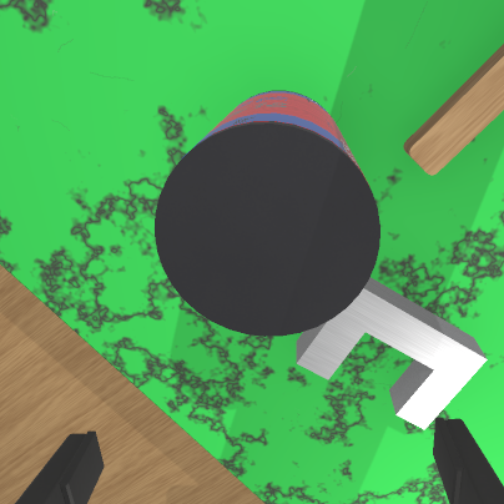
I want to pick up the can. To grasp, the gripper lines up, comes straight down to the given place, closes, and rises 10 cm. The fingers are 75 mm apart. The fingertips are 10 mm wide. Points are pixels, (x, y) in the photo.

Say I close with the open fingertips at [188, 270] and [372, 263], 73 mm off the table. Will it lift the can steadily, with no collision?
No
